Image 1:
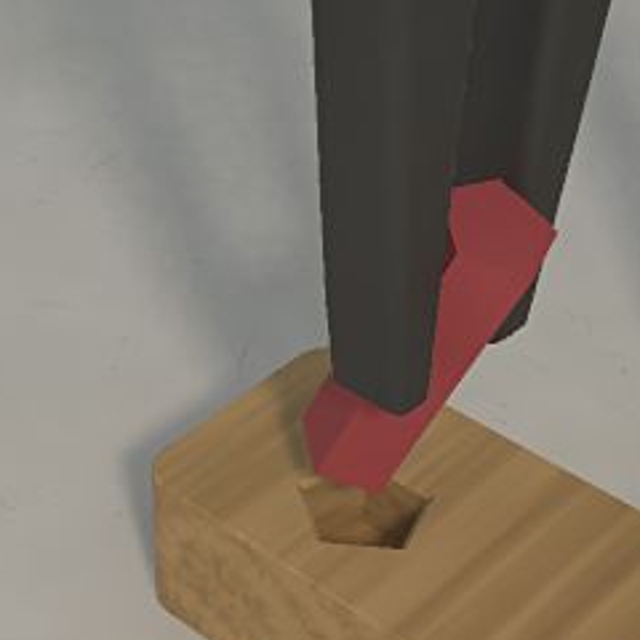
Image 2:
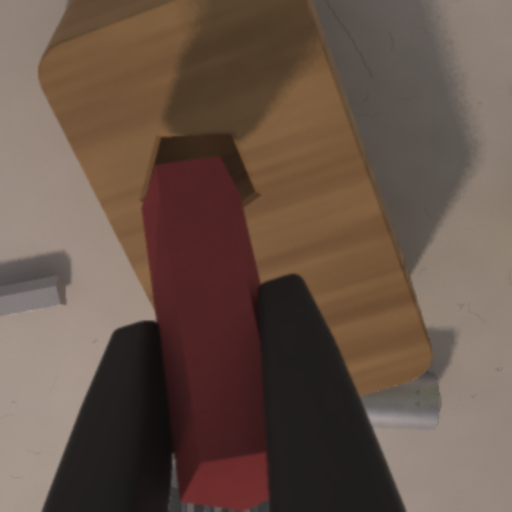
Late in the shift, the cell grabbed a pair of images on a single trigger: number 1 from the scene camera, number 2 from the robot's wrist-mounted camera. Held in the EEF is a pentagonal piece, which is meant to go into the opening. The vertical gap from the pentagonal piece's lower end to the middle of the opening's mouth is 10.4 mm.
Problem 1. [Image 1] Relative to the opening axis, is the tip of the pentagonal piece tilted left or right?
Left
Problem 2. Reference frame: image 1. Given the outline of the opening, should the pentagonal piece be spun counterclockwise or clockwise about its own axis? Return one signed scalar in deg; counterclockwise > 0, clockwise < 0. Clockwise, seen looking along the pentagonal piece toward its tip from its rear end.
0
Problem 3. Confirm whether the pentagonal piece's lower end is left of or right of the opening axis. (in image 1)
Left
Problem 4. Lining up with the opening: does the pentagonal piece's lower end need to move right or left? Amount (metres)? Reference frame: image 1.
0.0030 m right
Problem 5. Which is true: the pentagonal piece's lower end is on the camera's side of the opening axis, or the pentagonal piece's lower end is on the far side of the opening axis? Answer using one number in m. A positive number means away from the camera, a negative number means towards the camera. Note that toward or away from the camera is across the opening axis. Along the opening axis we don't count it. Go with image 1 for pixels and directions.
0.0022
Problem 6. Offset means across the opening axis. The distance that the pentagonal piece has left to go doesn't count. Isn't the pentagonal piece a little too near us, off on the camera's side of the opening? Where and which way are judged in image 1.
No
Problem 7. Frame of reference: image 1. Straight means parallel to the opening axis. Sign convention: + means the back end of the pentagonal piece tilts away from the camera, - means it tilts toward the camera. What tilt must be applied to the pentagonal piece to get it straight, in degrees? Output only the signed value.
+11
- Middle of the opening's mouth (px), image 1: (364, 504)
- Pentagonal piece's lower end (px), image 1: (351, 447)
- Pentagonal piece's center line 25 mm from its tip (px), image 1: (410, 358)
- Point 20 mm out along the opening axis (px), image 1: (372, 413)
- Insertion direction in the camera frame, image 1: [0.01, 0.72, 0.69]
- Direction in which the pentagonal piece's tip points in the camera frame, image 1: [-0.28, 0.52, 0.81]
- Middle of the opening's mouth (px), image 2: (199, 180)
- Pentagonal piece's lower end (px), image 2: (190, 190)
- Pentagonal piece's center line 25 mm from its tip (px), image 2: (210, 303)
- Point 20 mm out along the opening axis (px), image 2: (195, 234)
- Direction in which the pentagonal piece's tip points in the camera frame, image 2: [-0.15, -0.71, 0.69]
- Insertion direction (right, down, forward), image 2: [0.01, -0.45, 0.89]
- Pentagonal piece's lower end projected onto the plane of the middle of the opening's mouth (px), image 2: (192, 164)
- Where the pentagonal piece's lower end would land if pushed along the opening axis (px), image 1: (347, 493)
